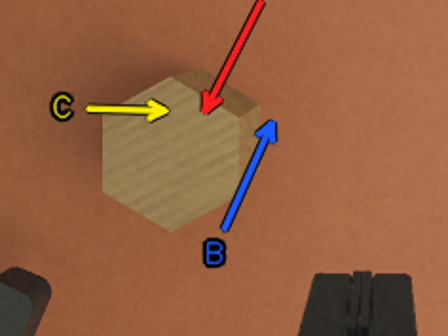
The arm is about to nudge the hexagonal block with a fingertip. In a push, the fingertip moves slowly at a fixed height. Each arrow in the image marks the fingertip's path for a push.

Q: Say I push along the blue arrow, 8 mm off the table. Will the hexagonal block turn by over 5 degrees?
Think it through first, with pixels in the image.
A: The push goes from [224, 228] to [271, 123].
In the image, it goes mostly up.
The center of mass is at [187, 144]. Projected to the push's height, it's at [196, 139].
The push's line passes right of the center of mass.
Pushing up, right of the center of mass, turns it counterclockwise.
Answer: Yes.
